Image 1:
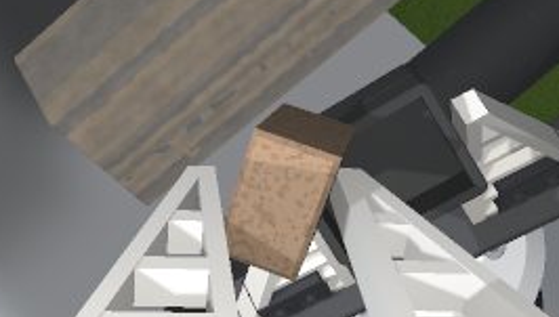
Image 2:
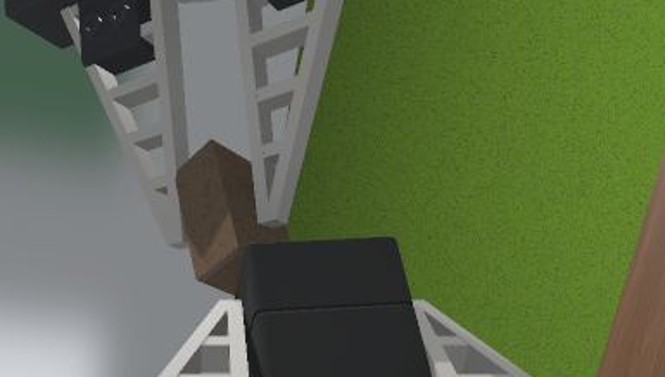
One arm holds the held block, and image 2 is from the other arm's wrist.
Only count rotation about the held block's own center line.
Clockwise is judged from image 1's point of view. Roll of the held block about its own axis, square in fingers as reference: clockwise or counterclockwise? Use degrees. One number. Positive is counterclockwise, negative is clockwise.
-15.8
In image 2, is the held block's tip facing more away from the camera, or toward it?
Toward
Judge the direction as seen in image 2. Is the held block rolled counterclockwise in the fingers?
Yes
